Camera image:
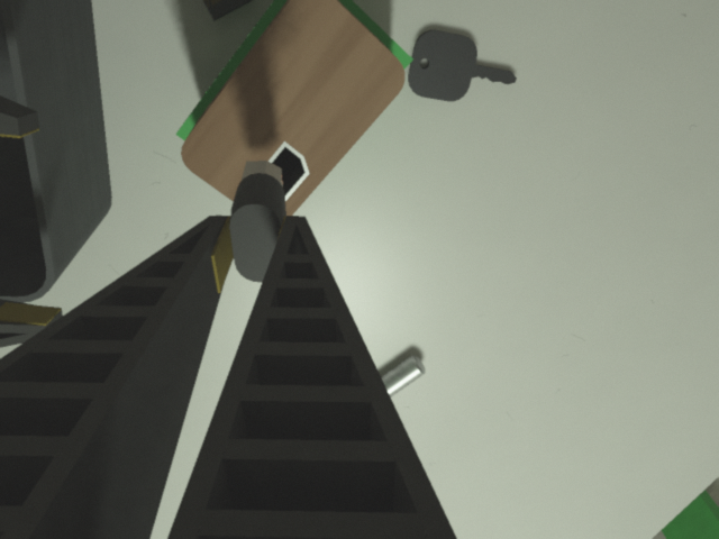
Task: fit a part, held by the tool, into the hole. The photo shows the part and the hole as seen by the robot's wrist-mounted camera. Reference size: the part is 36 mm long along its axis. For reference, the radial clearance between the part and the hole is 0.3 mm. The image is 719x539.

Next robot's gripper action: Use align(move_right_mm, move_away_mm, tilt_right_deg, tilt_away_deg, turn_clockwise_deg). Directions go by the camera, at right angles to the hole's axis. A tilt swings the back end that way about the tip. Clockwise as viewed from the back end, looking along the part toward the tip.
align(3.8, 1.9, 0, 0, 42)
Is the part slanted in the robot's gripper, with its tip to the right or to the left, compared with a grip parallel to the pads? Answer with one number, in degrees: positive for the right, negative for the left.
-6
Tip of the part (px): (266, 188)
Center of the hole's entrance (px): (281, 176)
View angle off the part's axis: 21°
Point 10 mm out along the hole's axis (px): (279, 188)
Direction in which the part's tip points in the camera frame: [-0.09, -0.48, 0.87]
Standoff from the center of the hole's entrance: 17 mm
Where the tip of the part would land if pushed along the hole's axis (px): (269, 169)
